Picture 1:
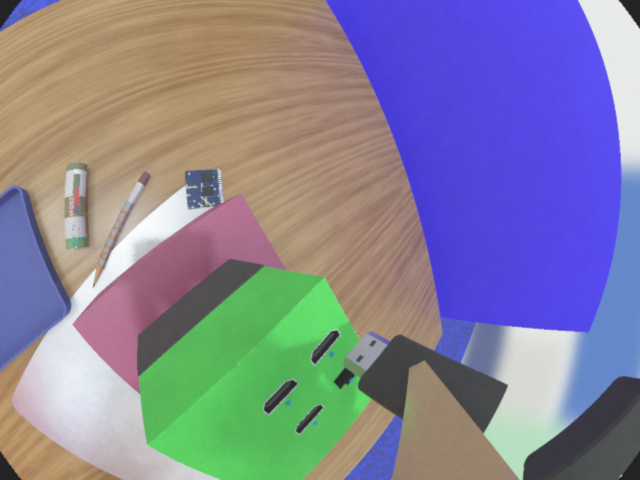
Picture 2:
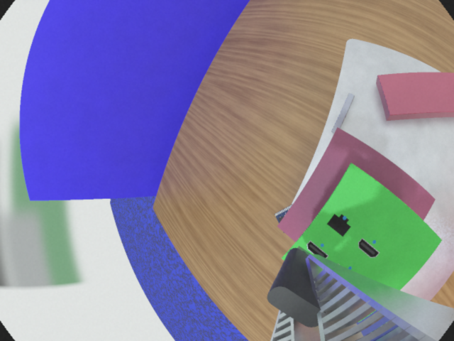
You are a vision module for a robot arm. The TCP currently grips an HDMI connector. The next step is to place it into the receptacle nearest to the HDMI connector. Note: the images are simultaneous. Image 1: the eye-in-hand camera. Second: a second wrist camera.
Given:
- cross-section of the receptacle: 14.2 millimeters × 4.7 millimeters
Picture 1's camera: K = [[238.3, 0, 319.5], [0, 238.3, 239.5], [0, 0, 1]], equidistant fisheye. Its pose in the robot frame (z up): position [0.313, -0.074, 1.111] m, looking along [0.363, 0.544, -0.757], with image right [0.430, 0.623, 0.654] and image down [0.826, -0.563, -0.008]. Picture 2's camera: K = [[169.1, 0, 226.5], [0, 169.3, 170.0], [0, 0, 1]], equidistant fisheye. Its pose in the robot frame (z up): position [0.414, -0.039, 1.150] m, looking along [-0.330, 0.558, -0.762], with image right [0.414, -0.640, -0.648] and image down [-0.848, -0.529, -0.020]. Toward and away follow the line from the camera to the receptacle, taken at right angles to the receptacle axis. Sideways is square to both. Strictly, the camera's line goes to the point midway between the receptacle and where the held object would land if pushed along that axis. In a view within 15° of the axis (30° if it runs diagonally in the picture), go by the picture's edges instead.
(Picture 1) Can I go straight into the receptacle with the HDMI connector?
Not yet. Swing the HDMI connector's tail end 11° up in the image and 8° towards the camera, pivoting on its leading end. Twist it 3° clockwise, as seen from its tail end. Shift the HDMI connector 4 mm down in the image and 1 mm towards the camera. Then slide it straight in.
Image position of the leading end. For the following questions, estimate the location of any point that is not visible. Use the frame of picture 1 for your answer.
x=357, y=347
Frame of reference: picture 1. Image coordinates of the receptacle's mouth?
x=324, y=345
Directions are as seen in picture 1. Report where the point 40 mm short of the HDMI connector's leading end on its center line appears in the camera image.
x=473, y=412
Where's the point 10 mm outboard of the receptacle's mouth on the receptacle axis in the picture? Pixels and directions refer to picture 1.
x=346, y=355
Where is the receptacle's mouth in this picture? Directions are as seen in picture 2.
x=316, y=251
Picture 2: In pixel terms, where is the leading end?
x=306, y=255
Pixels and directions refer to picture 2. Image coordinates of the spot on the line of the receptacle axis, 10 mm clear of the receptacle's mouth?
x=312, y=258
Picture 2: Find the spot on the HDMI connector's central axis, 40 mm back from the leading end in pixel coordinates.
x=299, y=299
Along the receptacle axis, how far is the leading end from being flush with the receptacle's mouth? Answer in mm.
12 mm
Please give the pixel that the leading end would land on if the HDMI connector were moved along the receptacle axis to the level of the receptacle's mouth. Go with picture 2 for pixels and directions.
x=311, y=247
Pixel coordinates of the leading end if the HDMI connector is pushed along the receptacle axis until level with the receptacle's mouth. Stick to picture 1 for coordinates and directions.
x=331, y=337
